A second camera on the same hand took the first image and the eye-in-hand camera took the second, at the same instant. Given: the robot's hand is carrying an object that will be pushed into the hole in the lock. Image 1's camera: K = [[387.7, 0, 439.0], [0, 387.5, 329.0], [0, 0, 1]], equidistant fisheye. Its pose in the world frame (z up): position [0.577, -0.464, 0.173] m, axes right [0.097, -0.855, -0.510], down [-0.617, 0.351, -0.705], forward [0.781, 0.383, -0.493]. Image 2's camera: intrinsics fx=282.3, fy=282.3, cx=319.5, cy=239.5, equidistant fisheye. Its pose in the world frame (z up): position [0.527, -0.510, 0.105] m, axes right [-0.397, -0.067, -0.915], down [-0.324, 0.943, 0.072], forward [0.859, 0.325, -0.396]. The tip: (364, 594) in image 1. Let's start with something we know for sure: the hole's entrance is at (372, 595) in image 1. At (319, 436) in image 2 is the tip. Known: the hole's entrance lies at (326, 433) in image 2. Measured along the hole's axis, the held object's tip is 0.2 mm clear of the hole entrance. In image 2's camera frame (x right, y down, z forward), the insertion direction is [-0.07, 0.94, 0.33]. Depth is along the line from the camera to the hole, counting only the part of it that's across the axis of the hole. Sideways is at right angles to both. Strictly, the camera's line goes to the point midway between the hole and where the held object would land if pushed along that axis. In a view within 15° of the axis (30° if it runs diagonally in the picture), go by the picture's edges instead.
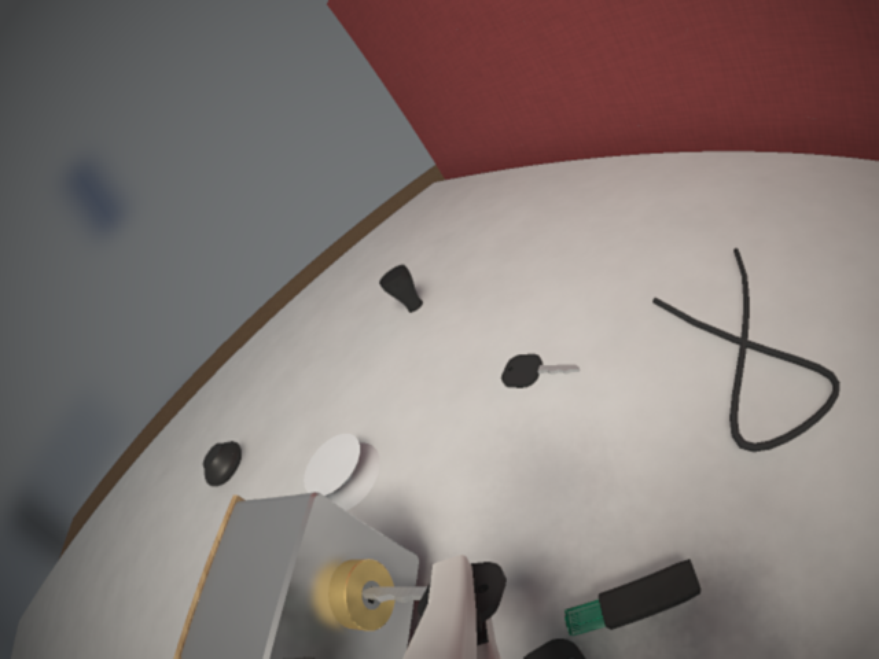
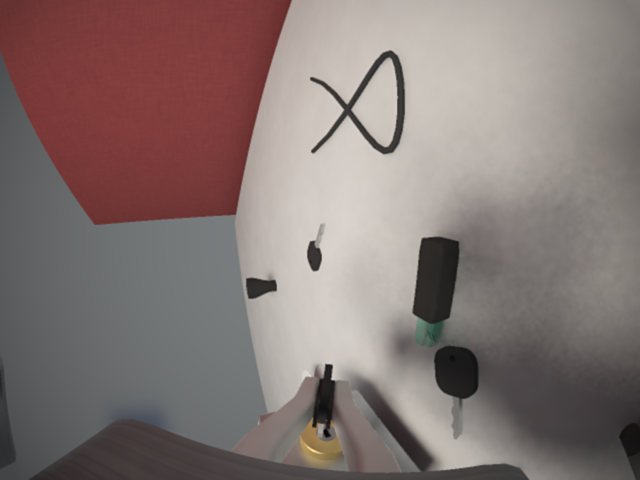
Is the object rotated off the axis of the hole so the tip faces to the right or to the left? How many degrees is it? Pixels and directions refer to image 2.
0 deg
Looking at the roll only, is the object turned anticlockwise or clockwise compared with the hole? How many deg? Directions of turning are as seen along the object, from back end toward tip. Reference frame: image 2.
clockwise, 30 deg
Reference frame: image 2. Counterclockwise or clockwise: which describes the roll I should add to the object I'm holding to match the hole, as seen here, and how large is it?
Counterclockwise, 30°.
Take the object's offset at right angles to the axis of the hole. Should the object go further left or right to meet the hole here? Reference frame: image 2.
right
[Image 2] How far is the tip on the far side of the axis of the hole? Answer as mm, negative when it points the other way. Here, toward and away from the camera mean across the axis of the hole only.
-3
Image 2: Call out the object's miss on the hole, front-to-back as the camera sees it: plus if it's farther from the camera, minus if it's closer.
-3 mm
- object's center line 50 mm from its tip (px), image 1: (488, 592)
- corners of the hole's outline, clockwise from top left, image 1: (370, 586), (376, 588), (373, 604), (367, 602)
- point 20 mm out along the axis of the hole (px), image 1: (415, 596)
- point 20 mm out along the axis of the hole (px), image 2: (329, 414)
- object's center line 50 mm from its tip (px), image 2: (327, 381)
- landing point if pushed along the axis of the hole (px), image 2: (319, 436)
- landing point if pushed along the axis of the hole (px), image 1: (364, 594)
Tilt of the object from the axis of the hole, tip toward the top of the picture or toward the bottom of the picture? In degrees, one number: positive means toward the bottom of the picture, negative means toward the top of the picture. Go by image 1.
0
